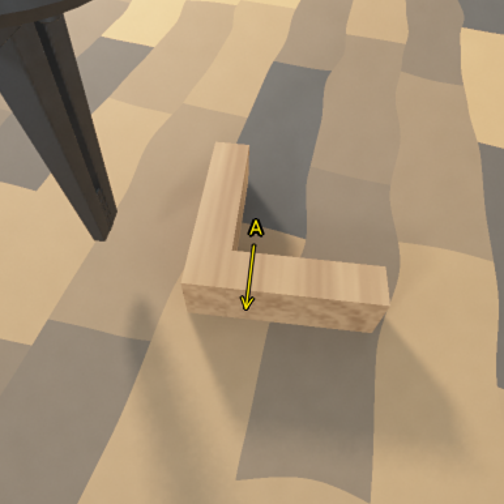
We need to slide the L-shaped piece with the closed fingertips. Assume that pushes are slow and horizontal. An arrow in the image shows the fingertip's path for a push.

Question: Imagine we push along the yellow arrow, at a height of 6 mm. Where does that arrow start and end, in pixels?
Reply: From [253, 245] to [246, 308]

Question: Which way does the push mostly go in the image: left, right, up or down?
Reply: down

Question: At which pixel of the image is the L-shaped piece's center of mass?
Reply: [254, 250]

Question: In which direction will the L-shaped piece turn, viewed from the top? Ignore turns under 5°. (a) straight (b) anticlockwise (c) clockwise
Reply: a
